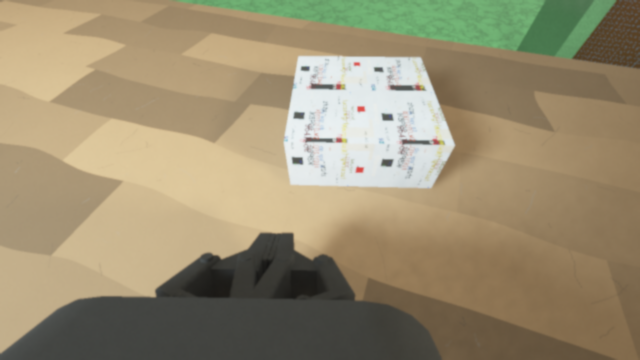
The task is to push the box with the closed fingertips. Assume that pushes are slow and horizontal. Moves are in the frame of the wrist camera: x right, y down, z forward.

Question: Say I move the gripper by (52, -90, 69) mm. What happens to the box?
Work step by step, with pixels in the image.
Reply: The push goes from (277, 253) to (361, 108).
In the image, it goes mostly up.
The center of mass is at (359, 117). Projected to the push's height, it's at (361, 107).
The push's line passes through the center of mass.
Pushing up, through the center of mass, slides it with almost no turn.
Answer: It slides along with almost no turn.

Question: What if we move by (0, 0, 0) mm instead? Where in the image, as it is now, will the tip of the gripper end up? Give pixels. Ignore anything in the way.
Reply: (277, 253)

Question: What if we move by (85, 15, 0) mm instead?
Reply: (453, 284)

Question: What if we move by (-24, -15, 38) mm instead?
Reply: (249, 212)

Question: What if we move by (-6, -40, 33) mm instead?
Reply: (276, 173)

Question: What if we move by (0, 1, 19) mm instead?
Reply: (283, 246)

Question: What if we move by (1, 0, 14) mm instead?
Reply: (283, 246)

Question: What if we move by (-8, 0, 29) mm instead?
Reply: (271, 240)

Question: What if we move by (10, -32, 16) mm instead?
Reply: (301, 187)
